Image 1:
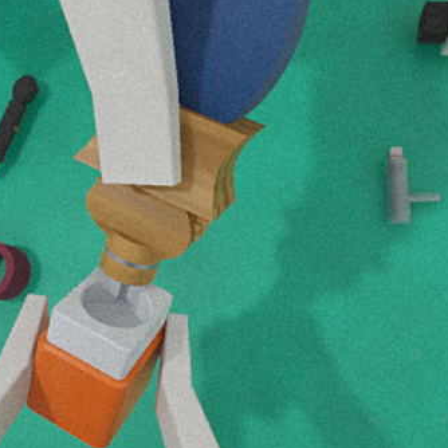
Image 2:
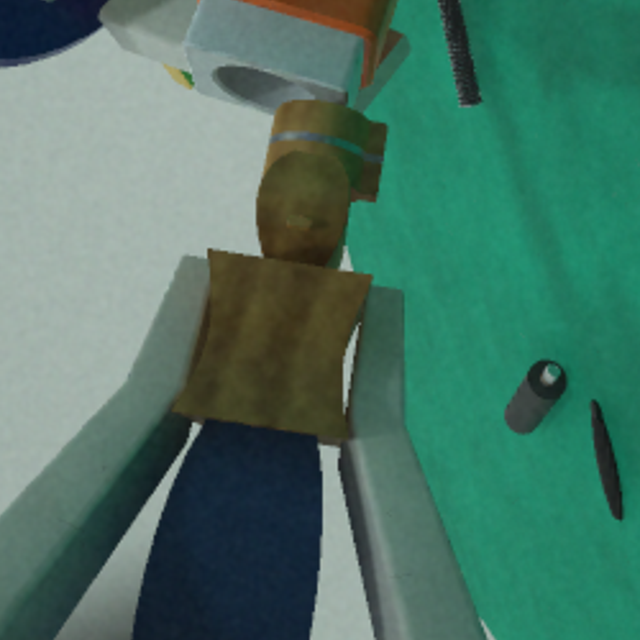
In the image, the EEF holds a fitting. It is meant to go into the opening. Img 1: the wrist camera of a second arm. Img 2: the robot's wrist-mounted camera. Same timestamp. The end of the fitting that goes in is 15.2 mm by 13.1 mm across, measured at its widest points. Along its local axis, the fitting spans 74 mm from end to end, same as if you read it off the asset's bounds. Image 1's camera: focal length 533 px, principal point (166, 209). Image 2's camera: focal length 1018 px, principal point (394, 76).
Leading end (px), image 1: (126, 270)
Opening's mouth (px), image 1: (116, 301)
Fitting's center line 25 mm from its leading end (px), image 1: (161, 169)
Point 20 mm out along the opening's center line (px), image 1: (139, 223)
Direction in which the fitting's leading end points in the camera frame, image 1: [-0.31, 0.88, 0.36]
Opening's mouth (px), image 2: (266, 93)
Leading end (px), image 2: (324, 117)
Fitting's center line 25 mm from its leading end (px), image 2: (289, 304)
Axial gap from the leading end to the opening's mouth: 1.9 mm
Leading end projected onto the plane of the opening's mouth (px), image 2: (328, 104)
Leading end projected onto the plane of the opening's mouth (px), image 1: (125, 276)

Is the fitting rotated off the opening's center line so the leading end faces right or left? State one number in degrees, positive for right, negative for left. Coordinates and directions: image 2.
-8

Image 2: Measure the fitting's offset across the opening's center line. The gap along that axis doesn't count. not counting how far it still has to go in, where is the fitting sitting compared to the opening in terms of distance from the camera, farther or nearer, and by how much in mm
nearer, 3.7 mm

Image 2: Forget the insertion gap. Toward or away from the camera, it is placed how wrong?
Too much toward the camera

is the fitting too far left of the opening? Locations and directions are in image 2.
no

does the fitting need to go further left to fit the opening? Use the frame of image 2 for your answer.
yes

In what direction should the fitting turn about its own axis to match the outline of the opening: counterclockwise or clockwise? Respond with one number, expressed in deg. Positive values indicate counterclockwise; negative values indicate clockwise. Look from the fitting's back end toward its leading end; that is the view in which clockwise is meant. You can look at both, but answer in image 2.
0
